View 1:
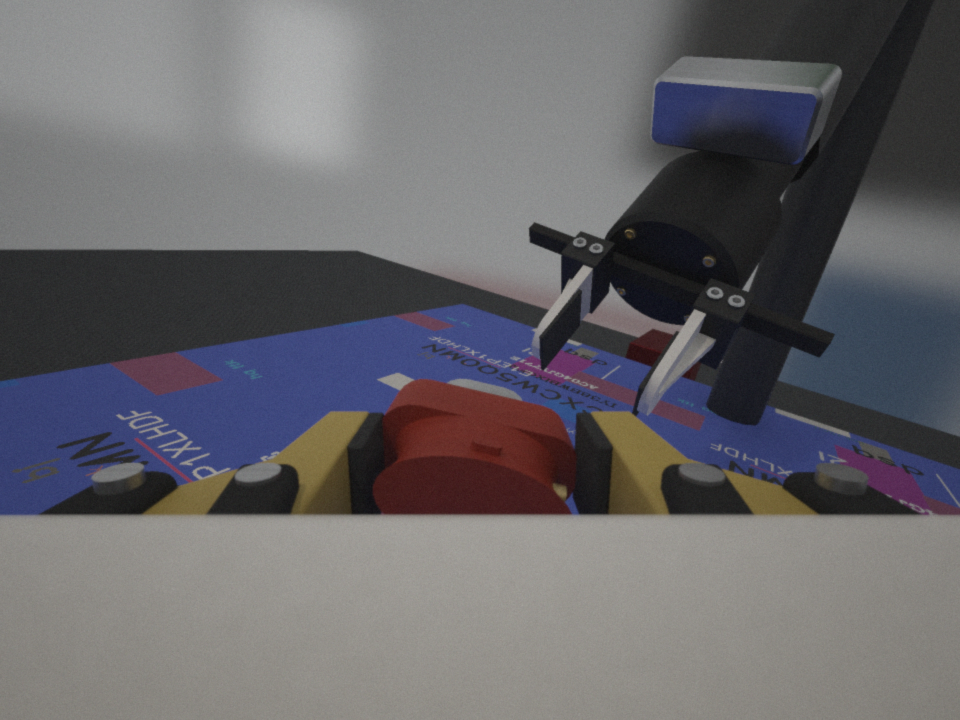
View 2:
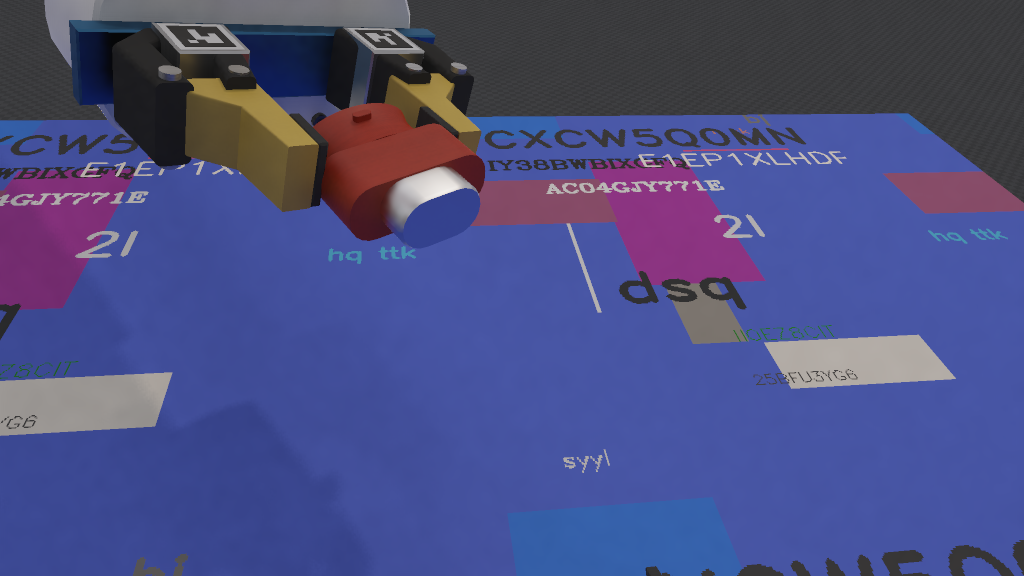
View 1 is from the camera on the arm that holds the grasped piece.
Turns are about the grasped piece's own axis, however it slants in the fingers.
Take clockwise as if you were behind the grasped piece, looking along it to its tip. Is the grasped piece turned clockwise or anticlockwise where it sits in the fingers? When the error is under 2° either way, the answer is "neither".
Clockwise

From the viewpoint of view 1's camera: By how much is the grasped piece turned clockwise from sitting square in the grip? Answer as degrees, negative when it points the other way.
13

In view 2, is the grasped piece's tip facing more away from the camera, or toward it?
Toward
